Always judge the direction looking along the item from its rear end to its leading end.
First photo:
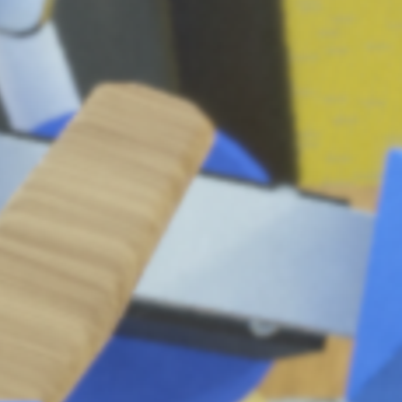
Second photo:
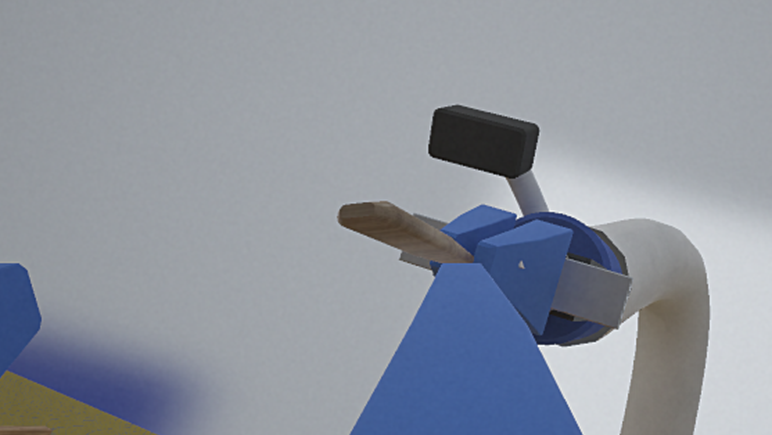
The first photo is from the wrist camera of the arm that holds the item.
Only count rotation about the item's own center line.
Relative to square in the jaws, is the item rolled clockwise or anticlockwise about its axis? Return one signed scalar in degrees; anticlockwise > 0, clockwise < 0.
-21.8
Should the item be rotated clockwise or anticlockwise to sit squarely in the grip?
anticlockwise
